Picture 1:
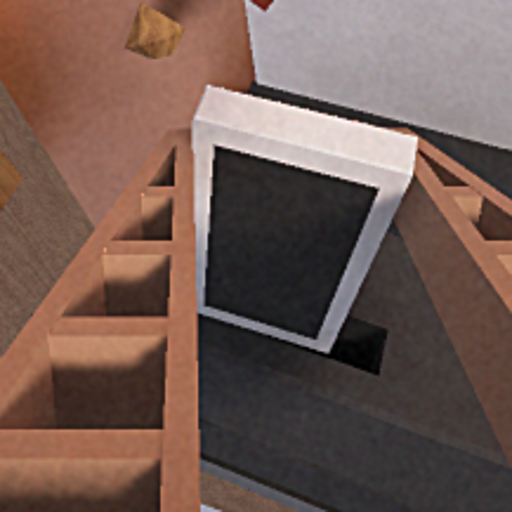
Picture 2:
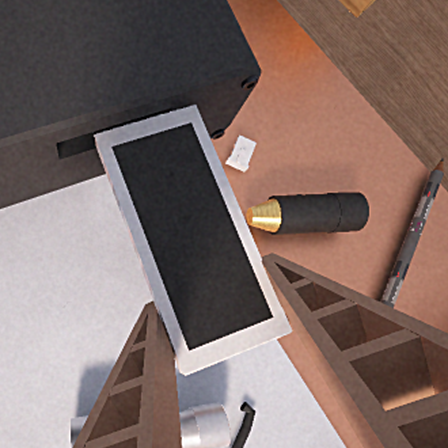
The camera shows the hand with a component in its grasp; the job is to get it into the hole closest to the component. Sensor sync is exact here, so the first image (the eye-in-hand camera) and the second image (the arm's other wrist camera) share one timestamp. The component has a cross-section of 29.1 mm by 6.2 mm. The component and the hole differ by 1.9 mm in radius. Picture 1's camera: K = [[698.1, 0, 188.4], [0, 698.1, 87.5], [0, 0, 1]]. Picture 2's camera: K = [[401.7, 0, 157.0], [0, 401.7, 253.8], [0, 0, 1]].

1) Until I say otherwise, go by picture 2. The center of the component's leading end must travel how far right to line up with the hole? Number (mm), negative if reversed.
-8.7
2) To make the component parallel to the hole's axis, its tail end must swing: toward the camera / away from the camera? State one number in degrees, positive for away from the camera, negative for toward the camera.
3
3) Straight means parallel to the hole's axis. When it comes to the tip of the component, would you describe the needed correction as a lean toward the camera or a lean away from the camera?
Toward
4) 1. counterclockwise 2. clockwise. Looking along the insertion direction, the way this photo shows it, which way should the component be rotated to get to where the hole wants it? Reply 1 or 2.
2
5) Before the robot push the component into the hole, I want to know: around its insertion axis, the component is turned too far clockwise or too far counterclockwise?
Too far counterclockwise
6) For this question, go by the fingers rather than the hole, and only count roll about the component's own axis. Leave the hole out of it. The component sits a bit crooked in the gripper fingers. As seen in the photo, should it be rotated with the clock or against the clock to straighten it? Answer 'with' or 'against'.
against
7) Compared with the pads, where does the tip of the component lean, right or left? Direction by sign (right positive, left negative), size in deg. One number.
1
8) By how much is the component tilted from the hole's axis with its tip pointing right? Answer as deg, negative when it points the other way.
2
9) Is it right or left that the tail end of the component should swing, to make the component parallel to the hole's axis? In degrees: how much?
Right, 2 deg
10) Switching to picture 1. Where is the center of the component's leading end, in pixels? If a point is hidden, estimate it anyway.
(260, 317)
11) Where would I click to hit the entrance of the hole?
(303, 324)
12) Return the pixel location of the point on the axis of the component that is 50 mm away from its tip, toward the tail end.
(290, 189)
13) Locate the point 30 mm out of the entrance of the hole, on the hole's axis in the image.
(320, 250)
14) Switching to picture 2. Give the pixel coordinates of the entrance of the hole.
(114, 134)
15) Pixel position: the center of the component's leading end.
(145, 124)
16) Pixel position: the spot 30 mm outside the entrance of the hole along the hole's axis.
(156, 232)
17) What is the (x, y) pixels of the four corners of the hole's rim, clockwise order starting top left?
(56, 143), (171, 107), (165, 126), (59, 159)
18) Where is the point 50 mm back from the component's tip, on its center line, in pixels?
(212, 293)
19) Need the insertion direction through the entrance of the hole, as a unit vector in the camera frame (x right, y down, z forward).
[-0.39, -0.91, 0.12]
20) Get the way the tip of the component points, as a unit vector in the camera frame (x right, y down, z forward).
[-0.35, -0.92, 0.17]
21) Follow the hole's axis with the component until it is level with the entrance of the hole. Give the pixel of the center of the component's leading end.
(143, 121)
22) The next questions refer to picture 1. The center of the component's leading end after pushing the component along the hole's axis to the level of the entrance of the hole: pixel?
(260, 319)
